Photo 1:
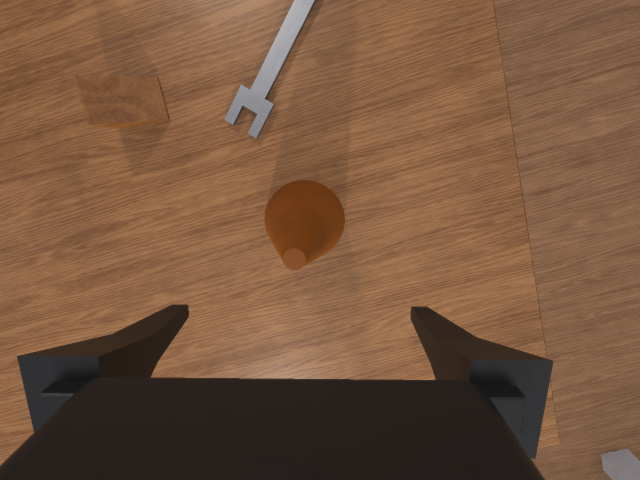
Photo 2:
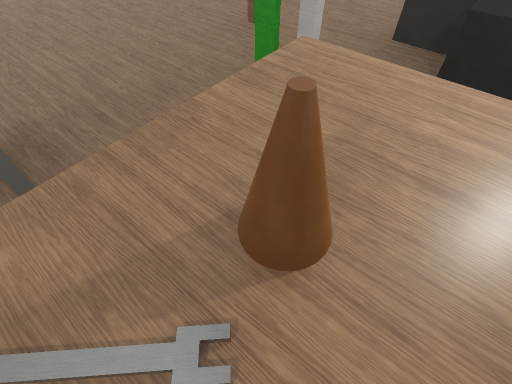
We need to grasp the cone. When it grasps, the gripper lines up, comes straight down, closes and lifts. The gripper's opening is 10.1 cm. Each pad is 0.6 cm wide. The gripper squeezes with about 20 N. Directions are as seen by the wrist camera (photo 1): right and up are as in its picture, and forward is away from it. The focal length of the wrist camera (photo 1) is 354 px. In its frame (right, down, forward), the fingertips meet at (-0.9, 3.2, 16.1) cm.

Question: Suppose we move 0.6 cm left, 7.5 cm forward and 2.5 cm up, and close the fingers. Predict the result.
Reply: It's held firmly, and lifts cleanly.
